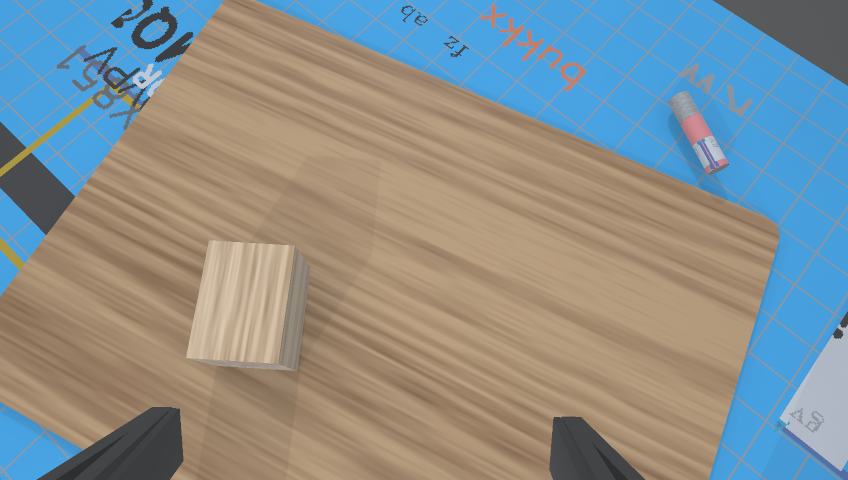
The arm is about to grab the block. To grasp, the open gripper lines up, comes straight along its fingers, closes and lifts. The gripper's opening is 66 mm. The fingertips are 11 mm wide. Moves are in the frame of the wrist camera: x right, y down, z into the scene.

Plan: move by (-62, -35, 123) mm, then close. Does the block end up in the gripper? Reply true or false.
false
